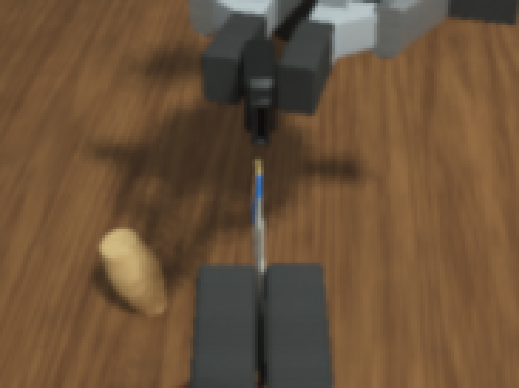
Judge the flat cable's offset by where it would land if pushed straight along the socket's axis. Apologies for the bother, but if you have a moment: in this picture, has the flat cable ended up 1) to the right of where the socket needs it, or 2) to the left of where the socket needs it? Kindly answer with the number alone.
2
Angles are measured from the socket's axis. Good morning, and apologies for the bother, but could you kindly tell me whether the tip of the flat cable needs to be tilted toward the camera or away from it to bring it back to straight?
Away
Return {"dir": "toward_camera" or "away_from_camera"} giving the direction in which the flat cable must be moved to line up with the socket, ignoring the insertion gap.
{"dir": "away_from_camera"}
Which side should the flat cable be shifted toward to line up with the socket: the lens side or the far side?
the far side
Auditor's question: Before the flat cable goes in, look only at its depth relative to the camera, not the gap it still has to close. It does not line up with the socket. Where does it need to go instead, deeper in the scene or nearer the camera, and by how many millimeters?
Deeper in the scene, 4.7 mm
